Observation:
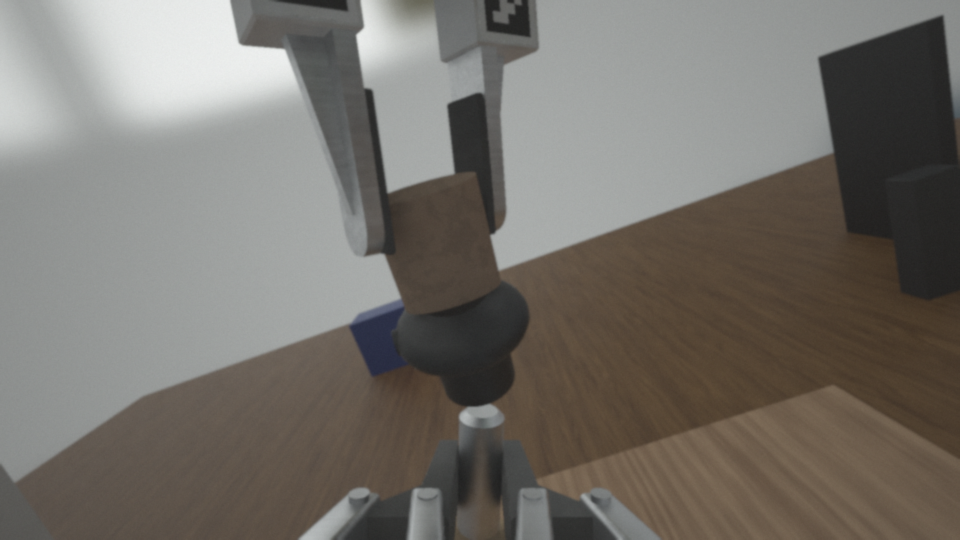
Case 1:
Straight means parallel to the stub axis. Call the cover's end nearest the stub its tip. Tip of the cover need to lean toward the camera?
Yes

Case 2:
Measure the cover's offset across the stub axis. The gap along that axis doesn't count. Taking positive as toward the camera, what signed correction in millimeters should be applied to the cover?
-9.9 mm

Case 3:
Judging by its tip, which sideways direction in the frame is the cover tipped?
Right

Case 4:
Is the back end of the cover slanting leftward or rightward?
It slants leftward.

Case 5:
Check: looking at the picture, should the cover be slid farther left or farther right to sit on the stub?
Farther right
